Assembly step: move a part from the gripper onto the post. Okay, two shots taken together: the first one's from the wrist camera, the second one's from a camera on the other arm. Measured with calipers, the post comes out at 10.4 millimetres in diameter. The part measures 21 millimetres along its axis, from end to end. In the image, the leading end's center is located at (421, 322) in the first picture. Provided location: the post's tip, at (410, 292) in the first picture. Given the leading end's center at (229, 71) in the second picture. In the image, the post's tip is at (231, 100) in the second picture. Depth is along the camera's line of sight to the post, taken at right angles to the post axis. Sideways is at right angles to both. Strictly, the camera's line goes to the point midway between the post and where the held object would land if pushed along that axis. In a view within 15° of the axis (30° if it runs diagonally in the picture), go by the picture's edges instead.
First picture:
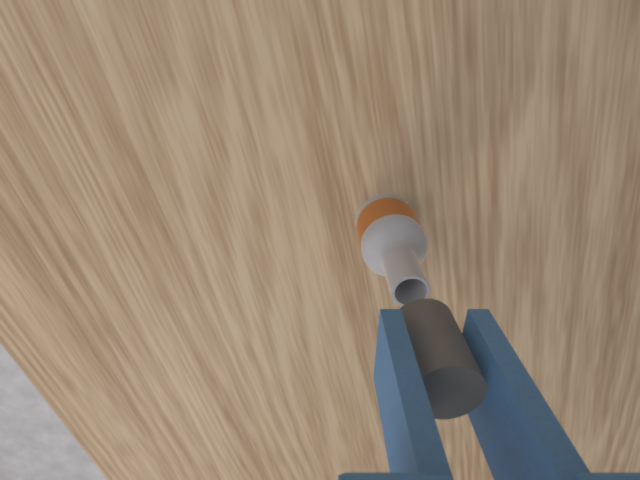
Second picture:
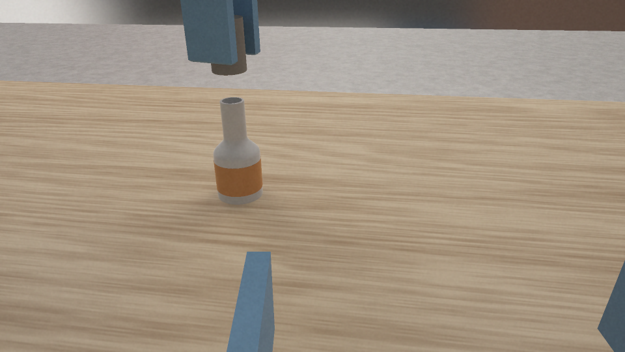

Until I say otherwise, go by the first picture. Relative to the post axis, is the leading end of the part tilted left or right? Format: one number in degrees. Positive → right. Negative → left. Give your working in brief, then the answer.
Leading end at (421, 322)
20 mm back along its center line: (446, 388)
If it were straight, that would be at (446, 388)
The difference has a component of 0.5 px right
At about 5.25 px/mm, that's 0.5 / 5.25 = 0.1 mm
Its rear end leans asin(0.1 / 20) = 0° that way
Final answer: 0

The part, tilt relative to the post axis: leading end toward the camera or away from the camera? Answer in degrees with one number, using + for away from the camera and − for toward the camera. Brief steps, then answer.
Leading end at (421, 322)
20 mm back along its center line: (446, 388)
If it were straight, that would be at (446, 388)
The difference has a component of 0.4 px away from the camera
At about 3.6 px/mm, that's 0.4 / 3.6 = 0.1 mm
Its rear end leans asin(0.1 / 20) = 0° that way
Final answer: 0
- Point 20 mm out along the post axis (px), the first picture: (430, 344)
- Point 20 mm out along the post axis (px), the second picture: (227, 52)
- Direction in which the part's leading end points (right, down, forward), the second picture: [0.02, 0.89, 0.46]
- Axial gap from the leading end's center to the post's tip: 12.5 mm
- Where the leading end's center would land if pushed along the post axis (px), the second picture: (232, 100)
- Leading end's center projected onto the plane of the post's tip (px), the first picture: (410, 291)

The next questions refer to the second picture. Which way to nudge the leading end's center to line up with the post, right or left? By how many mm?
Left, 0.2 mm

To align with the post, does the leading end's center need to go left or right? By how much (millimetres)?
Left, 0.2 mm
